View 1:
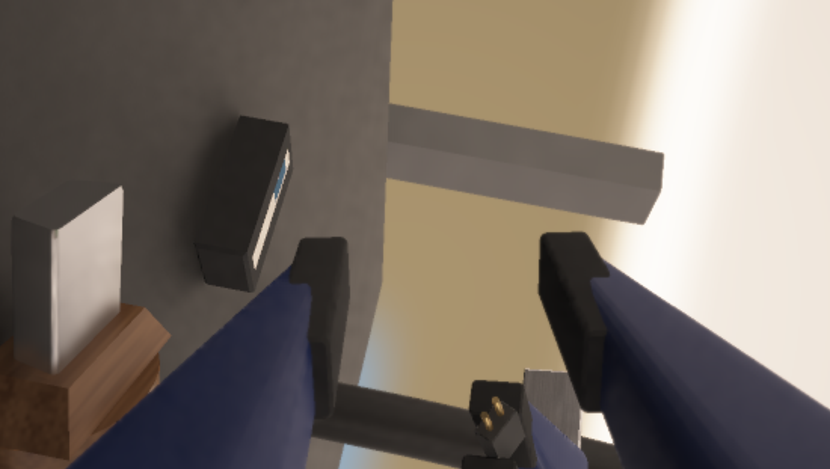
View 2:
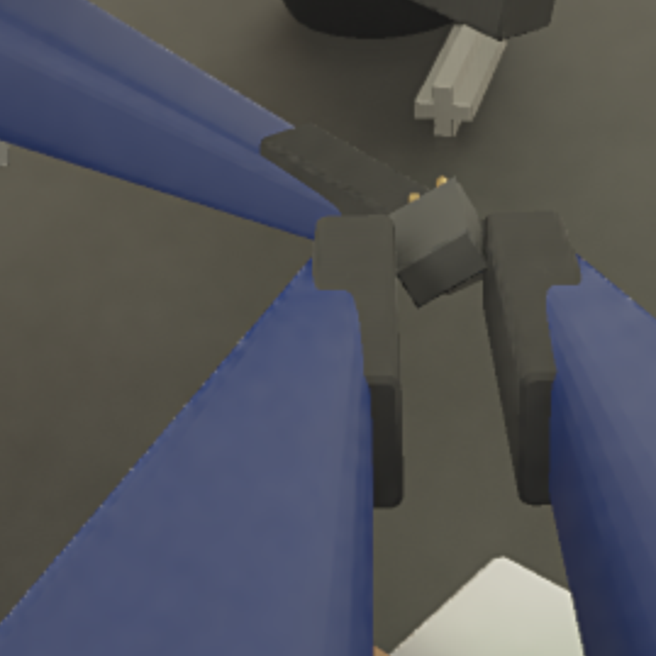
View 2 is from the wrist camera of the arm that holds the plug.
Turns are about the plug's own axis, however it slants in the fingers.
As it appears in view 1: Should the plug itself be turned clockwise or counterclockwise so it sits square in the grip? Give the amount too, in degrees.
30.0 degrees counterclockwise
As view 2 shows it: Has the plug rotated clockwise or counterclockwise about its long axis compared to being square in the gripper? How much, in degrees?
30.0 degrees counterclockwise
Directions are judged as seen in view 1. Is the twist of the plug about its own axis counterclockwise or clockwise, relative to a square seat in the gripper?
Clockwise
